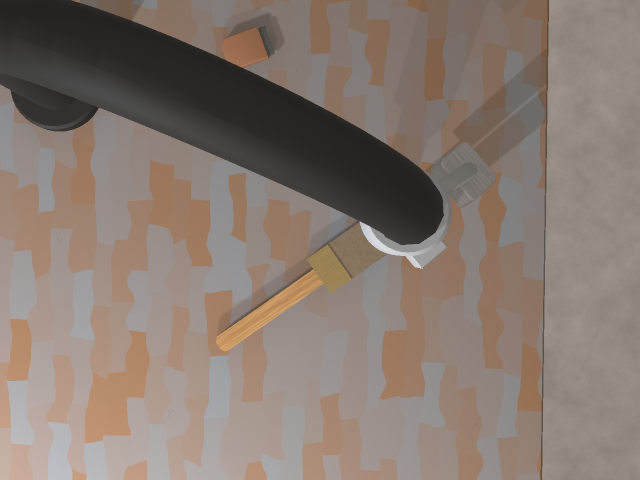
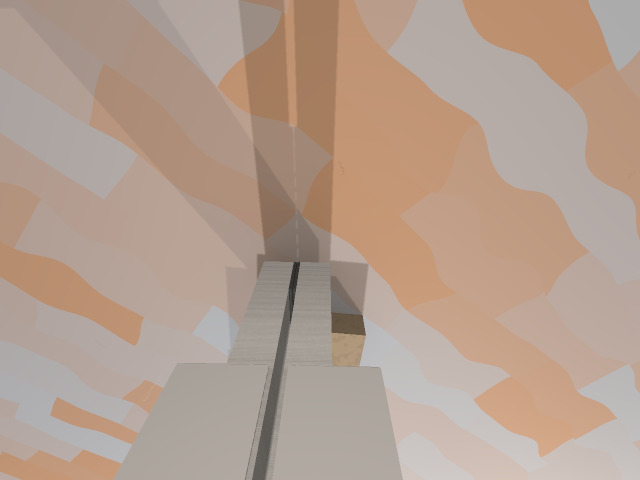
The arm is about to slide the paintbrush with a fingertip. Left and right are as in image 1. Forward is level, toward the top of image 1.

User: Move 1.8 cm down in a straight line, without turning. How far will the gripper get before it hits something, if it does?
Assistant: About 0.4 cm
